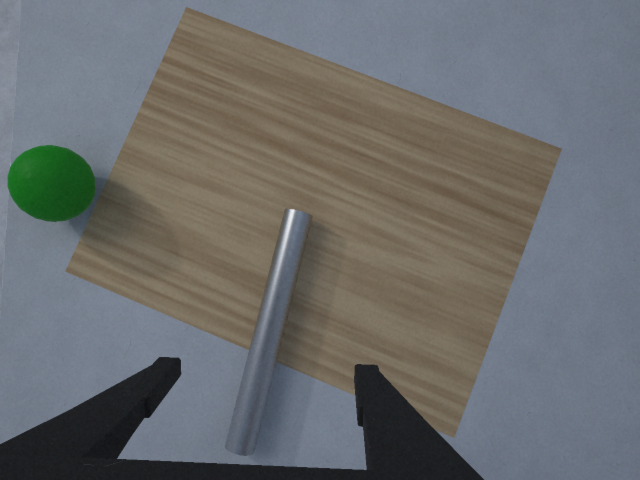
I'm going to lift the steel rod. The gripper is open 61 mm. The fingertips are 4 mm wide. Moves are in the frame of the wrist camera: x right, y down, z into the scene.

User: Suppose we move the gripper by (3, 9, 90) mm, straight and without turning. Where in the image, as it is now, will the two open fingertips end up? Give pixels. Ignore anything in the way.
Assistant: (236, 336) and (346, 340)

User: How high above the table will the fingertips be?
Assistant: 65 mm

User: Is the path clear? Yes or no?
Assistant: Yes
